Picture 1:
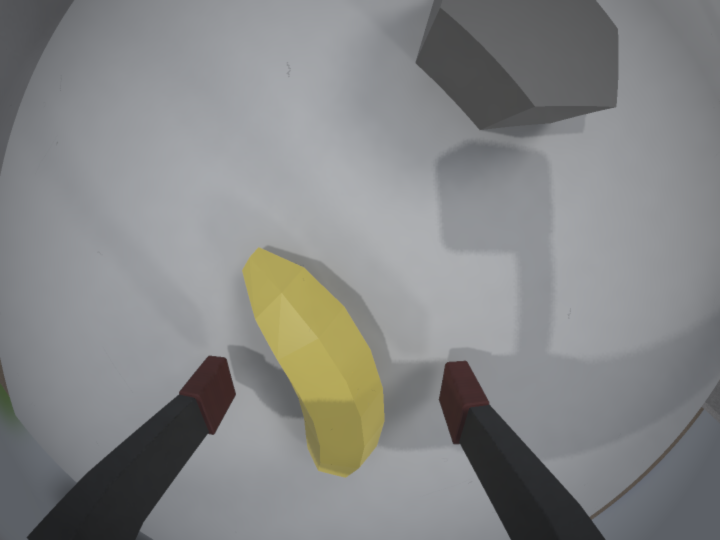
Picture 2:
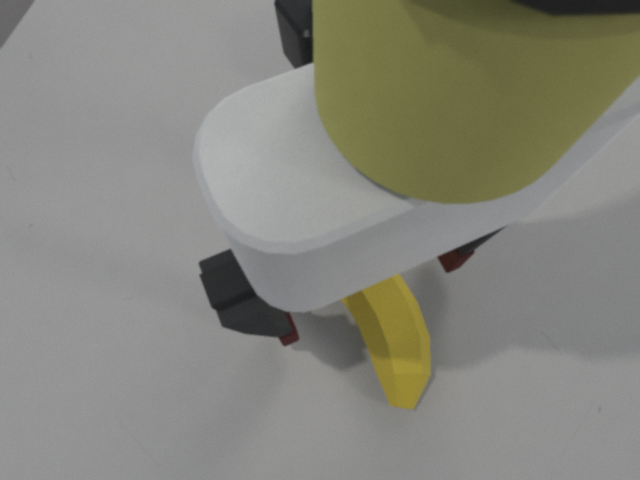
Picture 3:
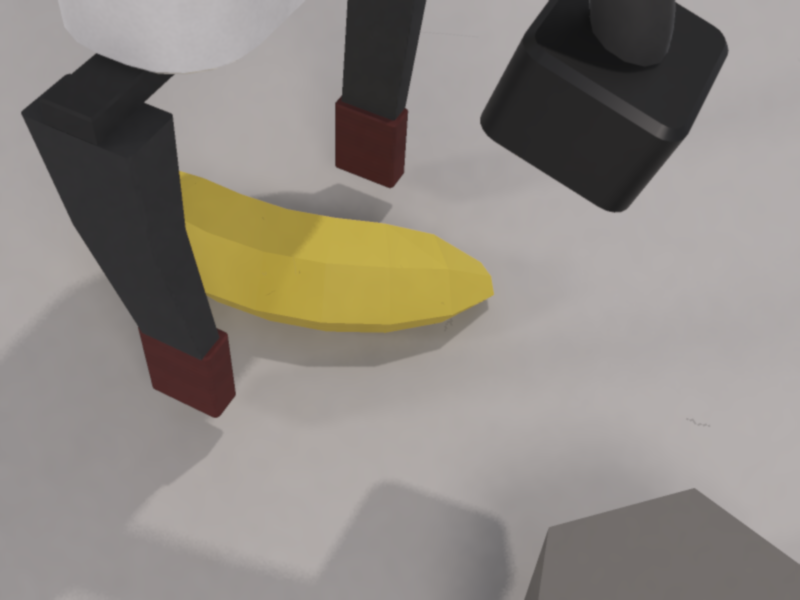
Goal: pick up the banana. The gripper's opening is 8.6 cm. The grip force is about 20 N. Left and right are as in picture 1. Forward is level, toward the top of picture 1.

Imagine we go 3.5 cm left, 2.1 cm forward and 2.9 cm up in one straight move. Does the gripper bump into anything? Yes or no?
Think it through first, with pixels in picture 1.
Path of the gripper's tip: (333, 384) to (205, 379)
Height above the table: 1.2 cm to 4.1 cm
Nothing is in the way.
Answer: No
